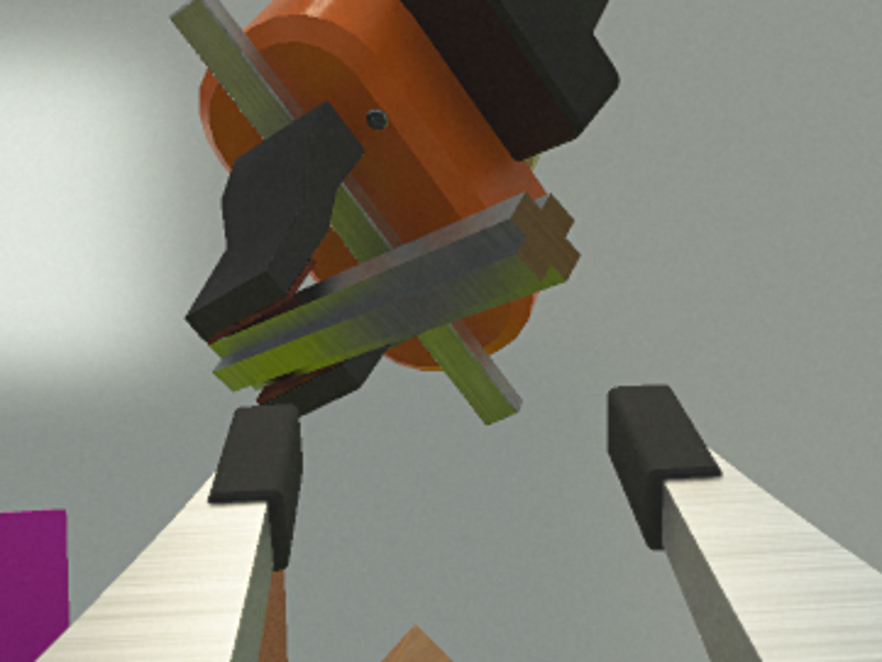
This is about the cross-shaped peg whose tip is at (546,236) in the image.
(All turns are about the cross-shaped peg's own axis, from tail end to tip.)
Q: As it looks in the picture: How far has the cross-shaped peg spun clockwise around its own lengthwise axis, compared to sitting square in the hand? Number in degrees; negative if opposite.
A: -6
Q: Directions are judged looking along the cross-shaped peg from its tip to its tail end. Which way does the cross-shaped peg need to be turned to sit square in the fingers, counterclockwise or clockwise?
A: clockwise
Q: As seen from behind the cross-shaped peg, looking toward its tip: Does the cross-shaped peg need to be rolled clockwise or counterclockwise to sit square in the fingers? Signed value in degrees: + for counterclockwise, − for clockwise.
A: 6
